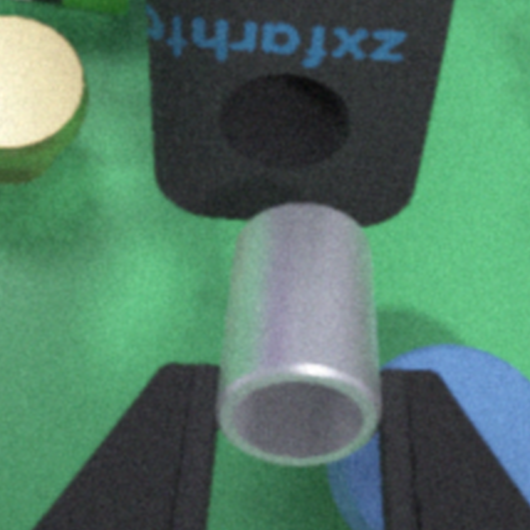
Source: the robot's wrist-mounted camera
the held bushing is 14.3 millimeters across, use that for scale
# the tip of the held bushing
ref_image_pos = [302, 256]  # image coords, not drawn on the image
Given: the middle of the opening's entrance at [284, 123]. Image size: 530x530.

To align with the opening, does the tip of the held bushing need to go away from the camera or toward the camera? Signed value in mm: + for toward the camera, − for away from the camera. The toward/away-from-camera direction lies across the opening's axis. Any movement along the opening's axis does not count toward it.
2
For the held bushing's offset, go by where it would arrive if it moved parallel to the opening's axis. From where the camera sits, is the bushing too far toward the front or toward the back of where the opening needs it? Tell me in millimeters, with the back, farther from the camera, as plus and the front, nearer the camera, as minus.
+2 mm
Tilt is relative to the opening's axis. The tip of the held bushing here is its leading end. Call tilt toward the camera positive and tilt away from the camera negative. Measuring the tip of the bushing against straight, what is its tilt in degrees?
-10.0°
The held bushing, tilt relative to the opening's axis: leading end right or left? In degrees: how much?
0.0°
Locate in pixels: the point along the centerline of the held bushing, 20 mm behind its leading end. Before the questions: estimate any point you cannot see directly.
[298, 402]
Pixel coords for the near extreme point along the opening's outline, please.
[286, 73]
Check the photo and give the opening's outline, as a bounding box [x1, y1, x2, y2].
[219, 73, 350, 169]
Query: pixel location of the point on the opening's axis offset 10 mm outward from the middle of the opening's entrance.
[281, 185]
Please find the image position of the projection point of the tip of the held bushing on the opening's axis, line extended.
[277, 243]
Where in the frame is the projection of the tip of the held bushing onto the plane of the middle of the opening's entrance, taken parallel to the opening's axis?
[306, 136]
